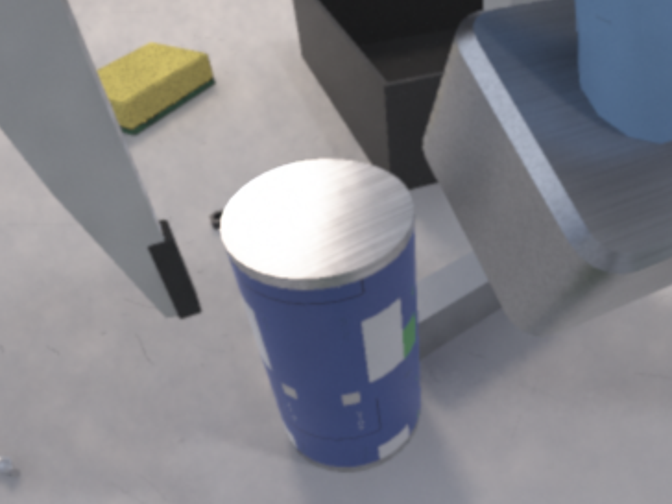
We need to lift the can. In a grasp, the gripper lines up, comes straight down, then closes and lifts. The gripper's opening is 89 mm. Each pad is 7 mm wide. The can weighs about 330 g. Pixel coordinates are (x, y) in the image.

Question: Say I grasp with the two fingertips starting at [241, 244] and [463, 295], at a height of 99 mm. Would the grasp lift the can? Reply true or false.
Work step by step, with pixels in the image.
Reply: Way in: clear.
The fingers overlap it by 23 mm from their tips.
Width at the pads: 66 mm
Once gripped, the pads press on it head-on.
Weight: about 330 g
Center of mass: [339, 327], 3 mm horizontally from the middle of where it's gripped
The pads can hold that.
Answer: true
